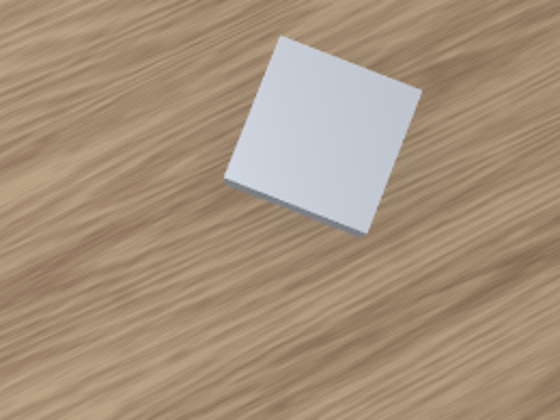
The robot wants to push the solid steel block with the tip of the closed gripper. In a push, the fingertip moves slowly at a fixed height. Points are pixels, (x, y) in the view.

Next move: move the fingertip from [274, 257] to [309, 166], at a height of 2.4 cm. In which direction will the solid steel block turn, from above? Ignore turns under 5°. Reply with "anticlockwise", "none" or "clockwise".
none
